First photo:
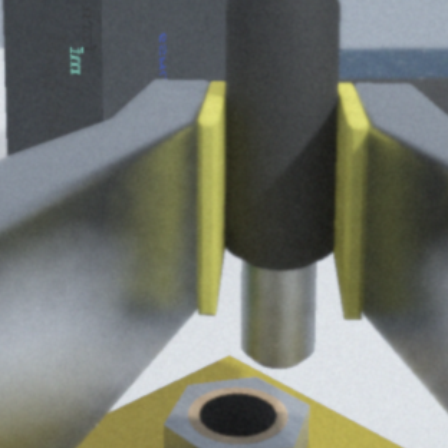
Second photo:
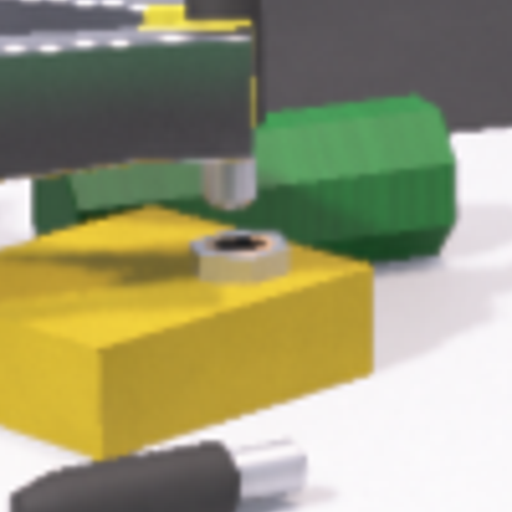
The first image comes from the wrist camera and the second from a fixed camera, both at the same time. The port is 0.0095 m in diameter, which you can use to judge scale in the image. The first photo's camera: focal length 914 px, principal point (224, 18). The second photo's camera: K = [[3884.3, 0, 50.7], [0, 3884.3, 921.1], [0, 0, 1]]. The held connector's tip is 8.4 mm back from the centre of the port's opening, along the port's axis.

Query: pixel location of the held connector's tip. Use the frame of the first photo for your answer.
(277, 355)
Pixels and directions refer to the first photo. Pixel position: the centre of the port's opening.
(237, 414)
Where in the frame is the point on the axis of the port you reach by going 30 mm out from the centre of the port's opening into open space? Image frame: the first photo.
(240, 177)
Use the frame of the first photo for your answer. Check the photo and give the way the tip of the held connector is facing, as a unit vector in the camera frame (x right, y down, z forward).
[-0.01, 0.99, 0.15]
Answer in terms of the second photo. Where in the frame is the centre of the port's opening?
(239, 244)
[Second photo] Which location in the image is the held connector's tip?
(229, 203)
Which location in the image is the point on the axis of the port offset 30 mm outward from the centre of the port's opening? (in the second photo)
(235, 71)
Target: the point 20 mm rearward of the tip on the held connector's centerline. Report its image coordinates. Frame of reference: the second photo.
(226, 87)
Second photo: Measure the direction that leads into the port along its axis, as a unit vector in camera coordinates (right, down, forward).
[0.04, 0.90, 0.43]
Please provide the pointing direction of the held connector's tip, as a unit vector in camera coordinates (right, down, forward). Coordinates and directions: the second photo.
[0.05, 0.90, 0.43]
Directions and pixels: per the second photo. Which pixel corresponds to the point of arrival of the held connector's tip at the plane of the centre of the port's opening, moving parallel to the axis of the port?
(230, 252)
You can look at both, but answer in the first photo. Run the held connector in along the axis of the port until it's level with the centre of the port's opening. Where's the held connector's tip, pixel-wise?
(276, 421)
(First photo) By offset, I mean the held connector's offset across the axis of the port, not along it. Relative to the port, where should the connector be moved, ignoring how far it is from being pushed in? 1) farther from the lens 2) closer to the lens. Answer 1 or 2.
1
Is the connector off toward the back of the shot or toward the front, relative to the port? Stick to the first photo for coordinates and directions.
Toward the front
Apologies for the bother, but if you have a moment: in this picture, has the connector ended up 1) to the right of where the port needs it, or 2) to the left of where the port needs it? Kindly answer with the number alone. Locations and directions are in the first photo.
1
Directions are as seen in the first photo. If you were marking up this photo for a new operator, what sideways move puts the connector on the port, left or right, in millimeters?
Left, 4.7 mm
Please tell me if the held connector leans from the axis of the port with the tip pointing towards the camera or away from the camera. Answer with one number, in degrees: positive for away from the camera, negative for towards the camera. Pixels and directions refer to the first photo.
+1
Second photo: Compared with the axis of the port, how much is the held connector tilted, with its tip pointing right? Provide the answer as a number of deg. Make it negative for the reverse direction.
+1
